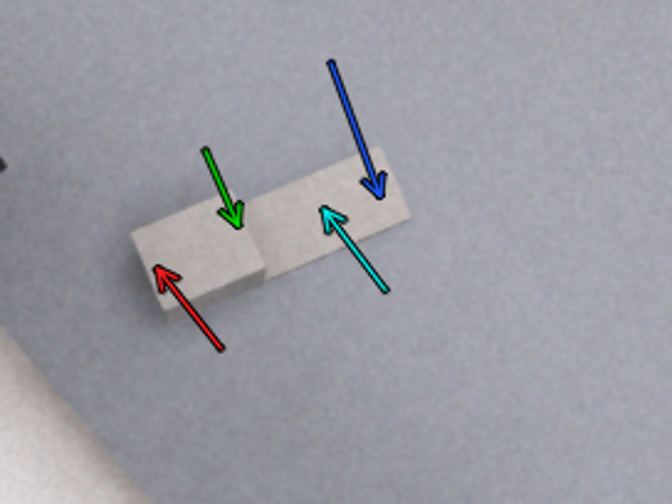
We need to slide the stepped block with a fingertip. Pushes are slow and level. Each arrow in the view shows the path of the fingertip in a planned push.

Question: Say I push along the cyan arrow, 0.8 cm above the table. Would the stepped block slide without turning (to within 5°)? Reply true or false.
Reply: false
